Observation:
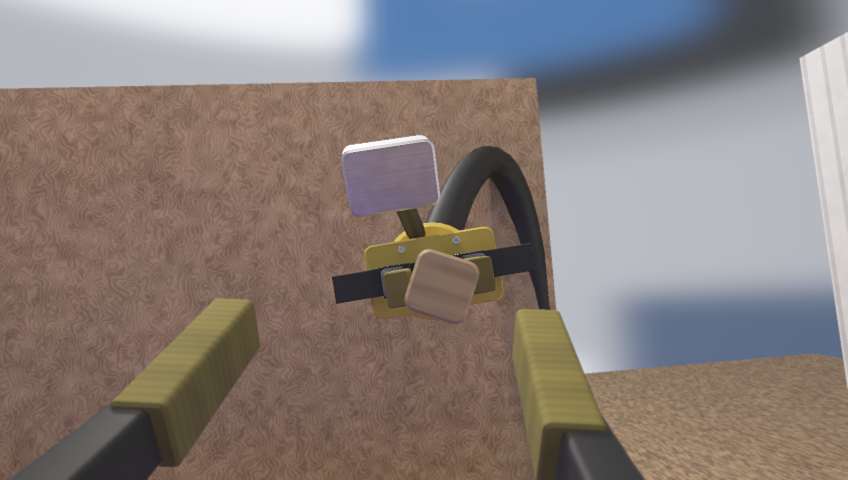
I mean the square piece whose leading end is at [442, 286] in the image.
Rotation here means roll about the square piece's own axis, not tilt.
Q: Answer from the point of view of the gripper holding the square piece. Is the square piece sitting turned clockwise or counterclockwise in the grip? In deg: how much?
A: 27.2° counterclockwise
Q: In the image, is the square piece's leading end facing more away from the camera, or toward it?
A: toward
